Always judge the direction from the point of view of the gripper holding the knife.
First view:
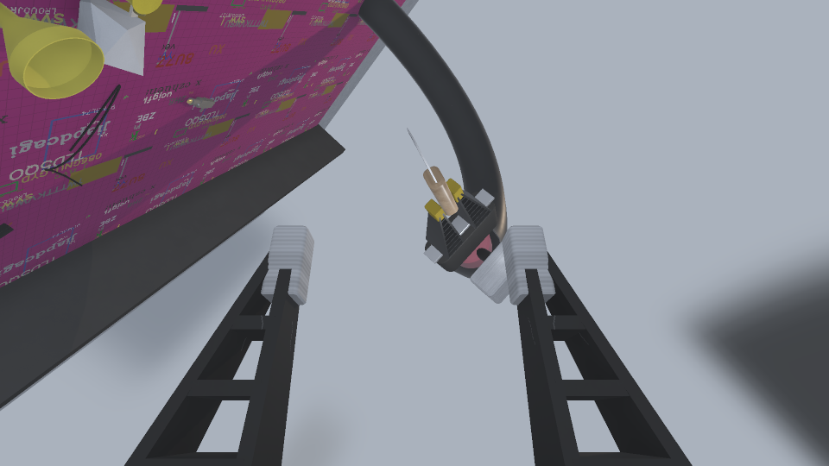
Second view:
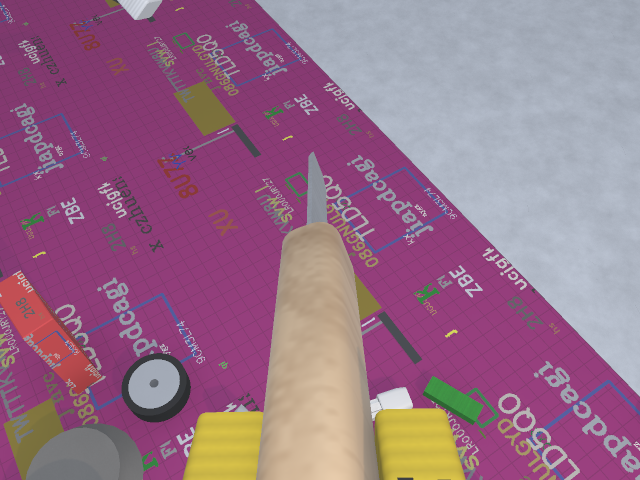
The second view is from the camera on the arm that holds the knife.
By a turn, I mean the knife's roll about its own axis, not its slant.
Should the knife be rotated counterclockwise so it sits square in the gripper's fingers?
no
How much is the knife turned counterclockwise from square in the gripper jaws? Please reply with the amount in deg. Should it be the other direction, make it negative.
20
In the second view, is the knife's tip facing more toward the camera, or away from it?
away
